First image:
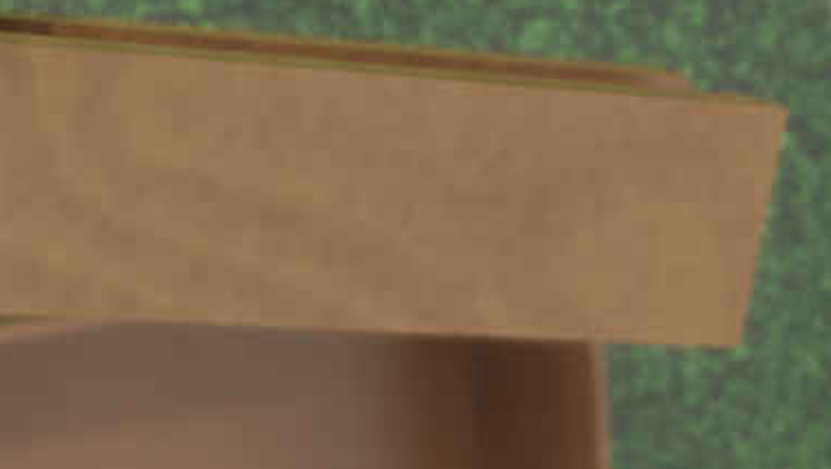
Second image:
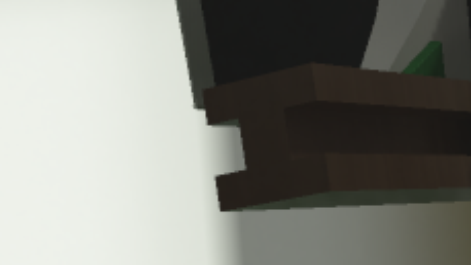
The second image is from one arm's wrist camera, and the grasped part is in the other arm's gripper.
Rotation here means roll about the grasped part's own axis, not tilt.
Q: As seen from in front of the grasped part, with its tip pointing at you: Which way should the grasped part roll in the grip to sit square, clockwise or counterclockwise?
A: Clockwise
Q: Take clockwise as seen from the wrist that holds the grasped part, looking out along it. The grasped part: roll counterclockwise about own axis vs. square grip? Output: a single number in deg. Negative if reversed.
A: -12.7
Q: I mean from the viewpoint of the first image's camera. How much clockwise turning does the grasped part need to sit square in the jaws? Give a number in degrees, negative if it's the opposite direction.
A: -12.7
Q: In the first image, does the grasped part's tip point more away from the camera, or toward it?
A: Away
